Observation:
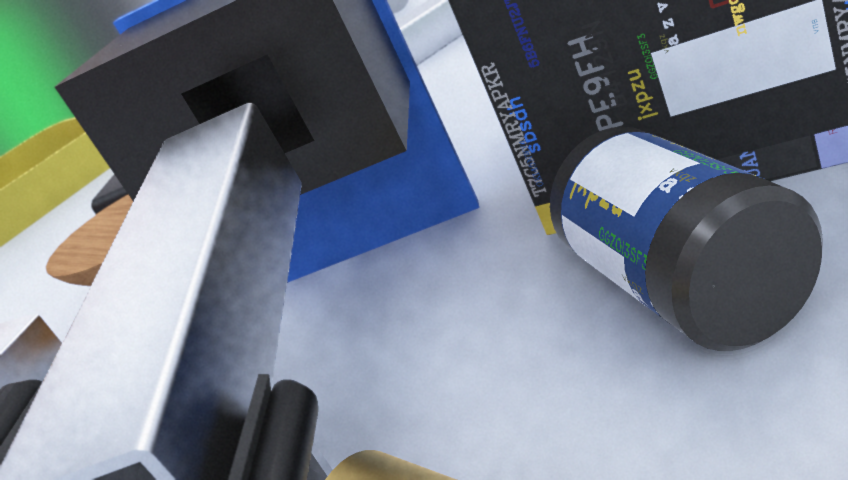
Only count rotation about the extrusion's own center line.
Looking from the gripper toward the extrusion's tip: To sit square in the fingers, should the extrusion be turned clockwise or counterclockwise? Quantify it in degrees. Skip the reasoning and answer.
clockwise, 23°

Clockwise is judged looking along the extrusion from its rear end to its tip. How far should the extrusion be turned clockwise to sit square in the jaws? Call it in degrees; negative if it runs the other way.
+23
